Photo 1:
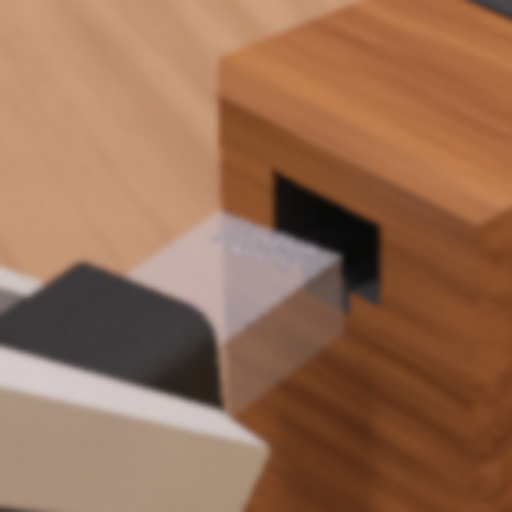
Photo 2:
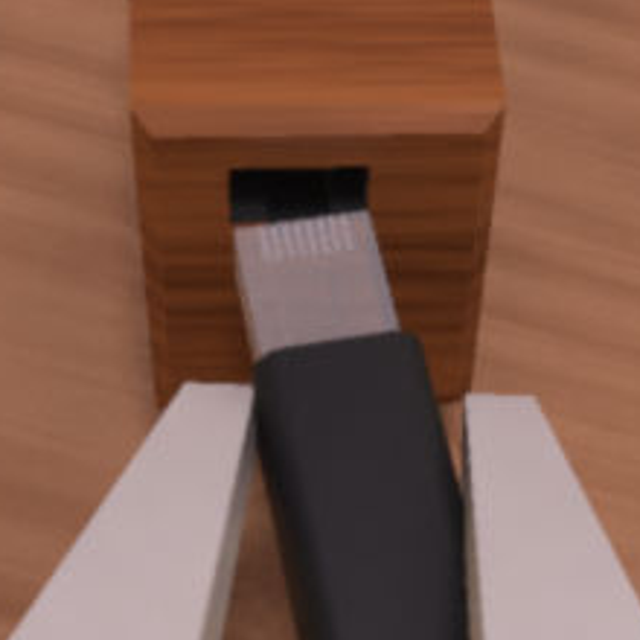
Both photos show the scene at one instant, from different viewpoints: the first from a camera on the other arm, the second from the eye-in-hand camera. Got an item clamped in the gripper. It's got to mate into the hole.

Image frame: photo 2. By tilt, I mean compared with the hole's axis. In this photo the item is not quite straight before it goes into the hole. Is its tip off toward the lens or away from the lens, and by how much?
Toward the lens, 4°

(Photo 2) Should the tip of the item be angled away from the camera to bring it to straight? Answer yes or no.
yes

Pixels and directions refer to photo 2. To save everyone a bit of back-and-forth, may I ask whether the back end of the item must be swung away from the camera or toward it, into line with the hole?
Toward

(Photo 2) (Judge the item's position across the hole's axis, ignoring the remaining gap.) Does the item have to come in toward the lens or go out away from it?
in

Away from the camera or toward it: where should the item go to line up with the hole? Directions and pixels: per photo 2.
Toward it

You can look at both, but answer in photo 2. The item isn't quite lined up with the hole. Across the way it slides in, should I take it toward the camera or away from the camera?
toward

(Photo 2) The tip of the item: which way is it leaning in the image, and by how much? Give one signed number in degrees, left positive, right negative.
8°

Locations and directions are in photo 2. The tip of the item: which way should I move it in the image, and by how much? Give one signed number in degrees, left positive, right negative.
-8°
